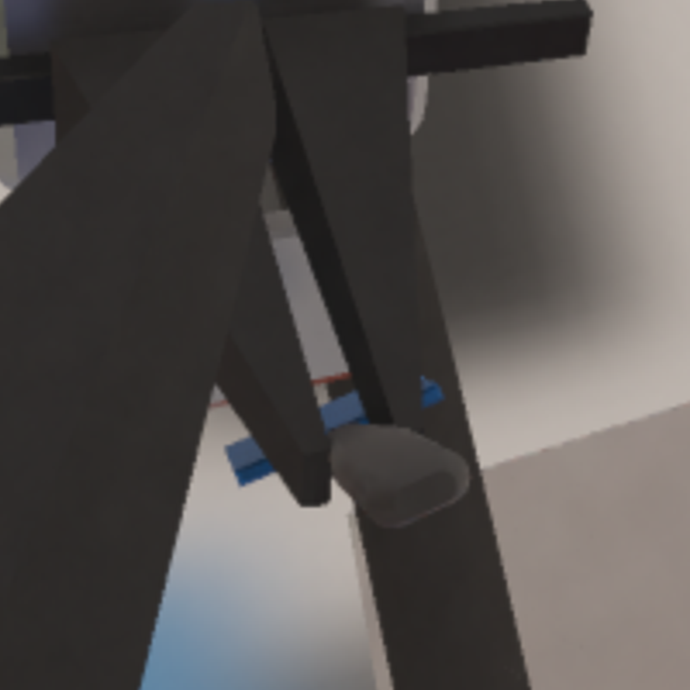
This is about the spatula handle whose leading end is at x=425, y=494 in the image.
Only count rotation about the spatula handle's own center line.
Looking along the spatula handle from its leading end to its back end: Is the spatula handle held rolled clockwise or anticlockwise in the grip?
Anticlockwise

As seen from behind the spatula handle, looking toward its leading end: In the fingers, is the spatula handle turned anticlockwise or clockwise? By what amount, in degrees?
12° clockwise

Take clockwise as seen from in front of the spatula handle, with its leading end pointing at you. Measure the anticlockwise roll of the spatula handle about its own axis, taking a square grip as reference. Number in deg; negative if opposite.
+12

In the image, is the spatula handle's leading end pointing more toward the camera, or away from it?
Toward
